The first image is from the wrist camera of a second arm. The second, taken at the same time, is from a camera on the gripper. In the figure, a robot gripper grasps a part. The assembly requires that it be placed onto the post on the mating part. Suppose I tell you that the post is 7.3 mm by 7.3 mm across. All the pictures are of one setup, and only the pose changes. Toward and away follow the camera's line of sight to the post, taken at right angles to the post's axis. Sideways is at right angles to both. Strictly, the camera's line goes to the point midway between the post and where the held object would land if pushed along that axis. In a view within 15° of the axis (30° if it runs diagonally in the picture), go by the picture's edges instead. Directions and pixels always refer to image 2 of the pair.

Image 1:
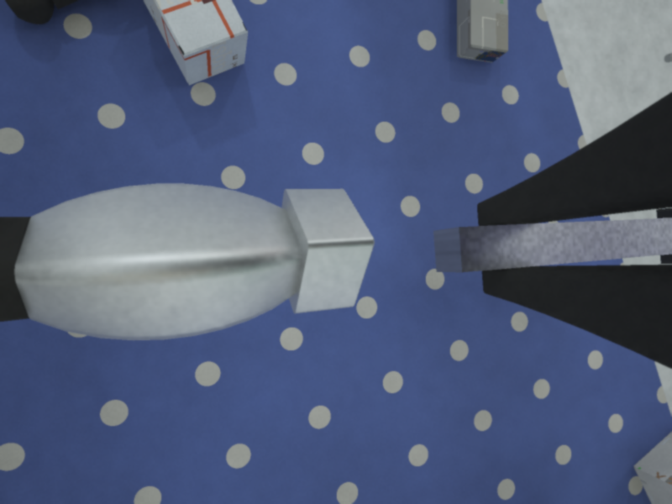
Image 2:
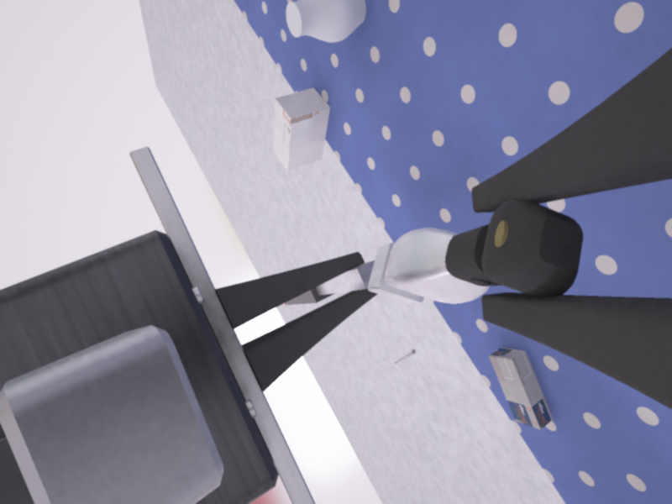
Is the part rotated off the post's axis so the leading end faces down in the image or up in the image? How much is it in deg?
0°
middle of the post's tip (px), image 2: [370, 274]

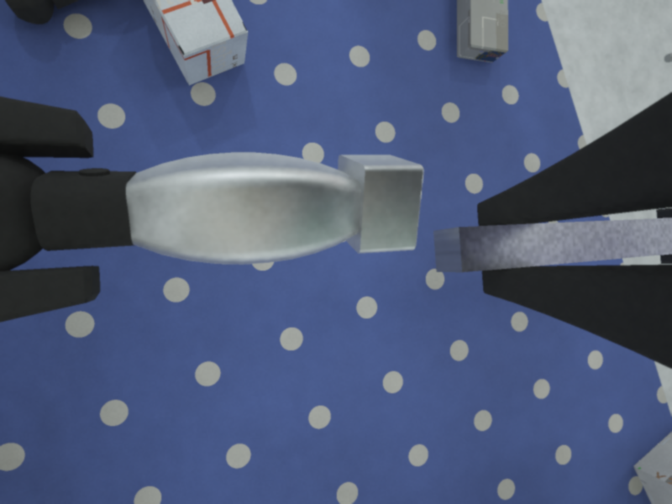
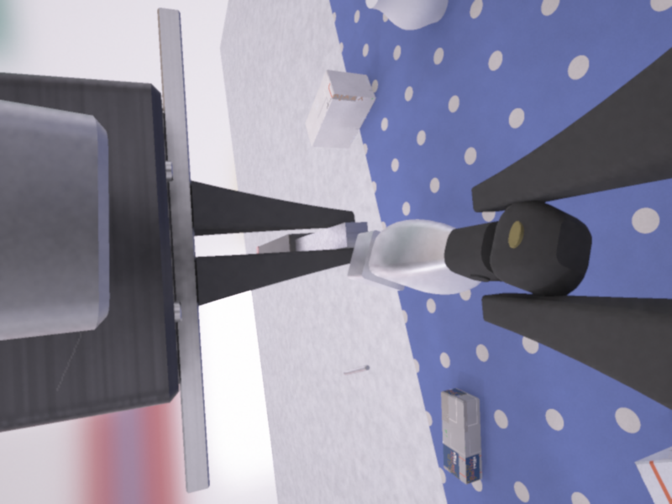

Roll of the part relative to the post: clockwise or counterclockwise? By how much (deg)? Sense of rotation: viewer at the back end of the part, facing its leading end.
clockwise, 21°
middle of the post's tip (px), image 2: [357, 234]

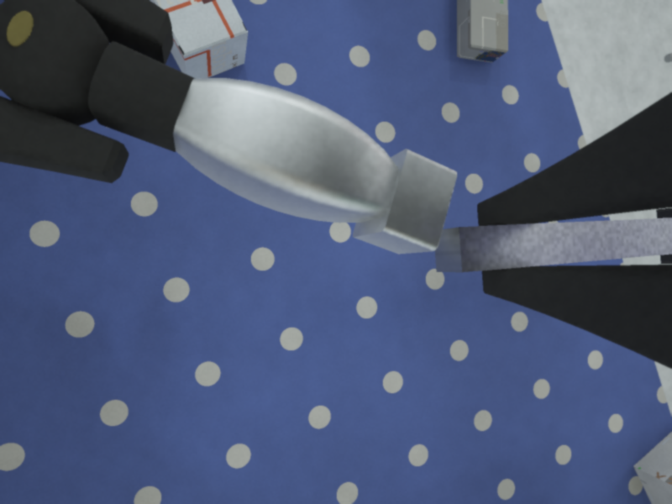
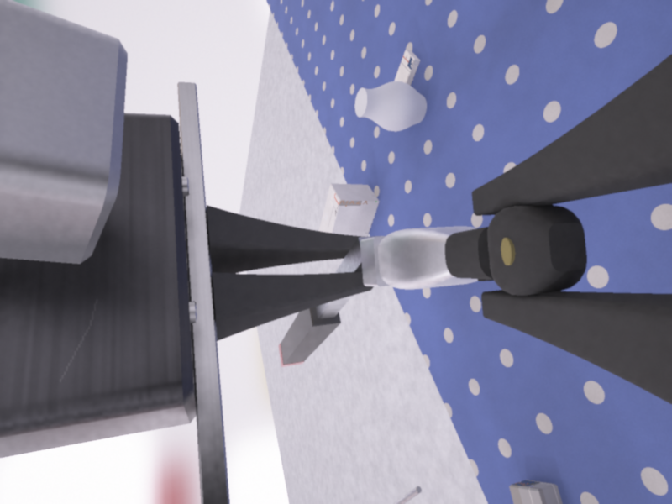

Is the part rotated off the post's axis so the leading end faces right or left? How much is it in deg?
left, 17°

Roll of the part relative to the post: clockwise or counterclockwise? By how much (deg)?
0°
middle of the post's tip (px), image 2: [372, 247]

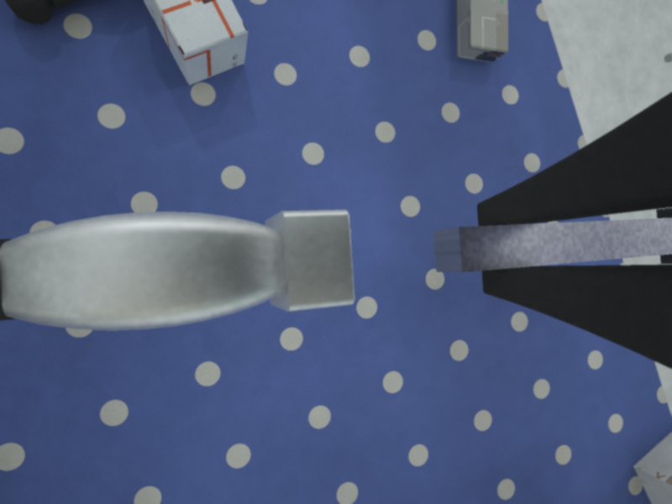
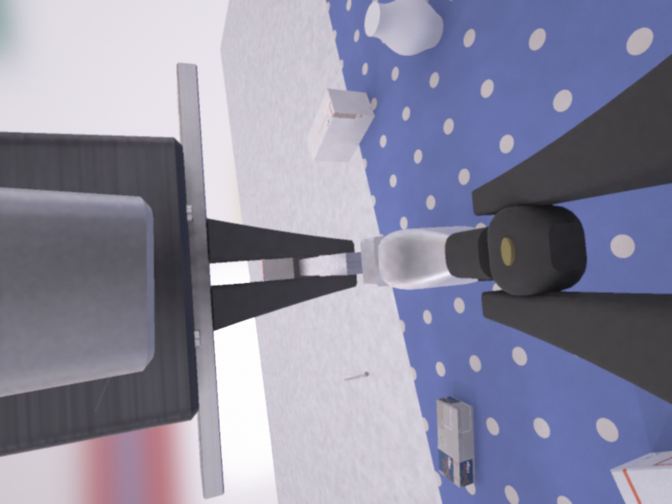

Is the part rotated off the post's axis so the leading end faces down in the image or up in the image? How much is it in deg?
0°

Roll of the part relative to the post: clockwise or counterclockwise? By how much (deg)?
0°
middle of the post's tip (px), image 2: [356, 263]

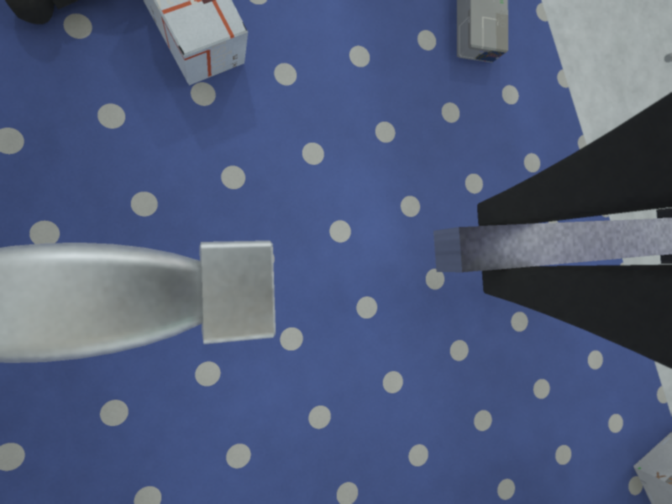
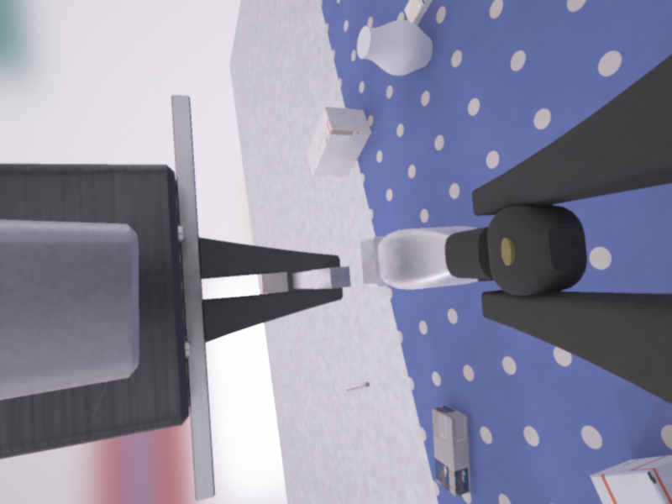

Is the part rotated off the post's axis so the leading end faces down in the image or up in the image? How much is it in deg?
up, 2°

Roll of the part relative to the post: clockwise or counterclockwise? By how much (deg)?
0°
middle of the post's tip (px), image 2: [340, 277]

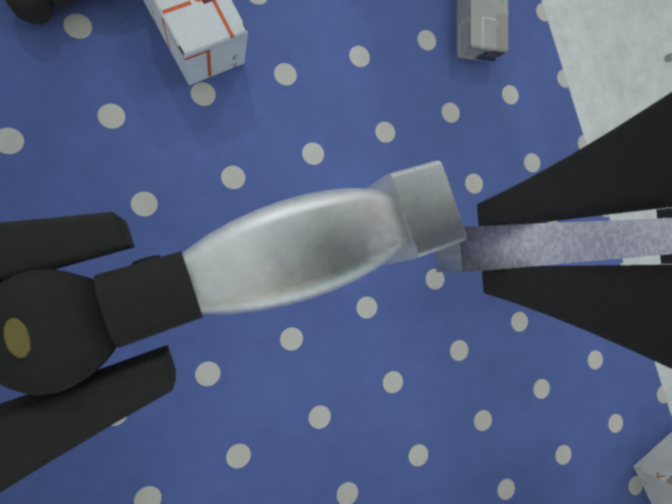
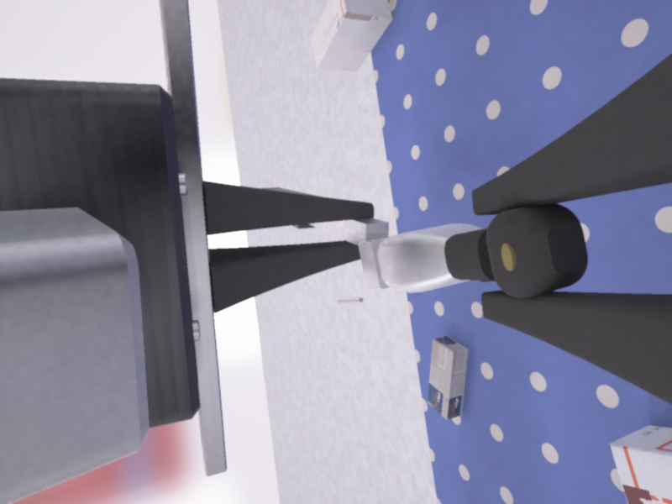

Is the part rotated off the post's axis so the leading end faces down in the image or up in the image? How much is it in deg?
down, 13°

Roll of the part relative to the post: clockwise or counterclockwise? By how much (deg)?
counterclockwise, 5°
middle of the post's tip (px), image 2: [377, 235]
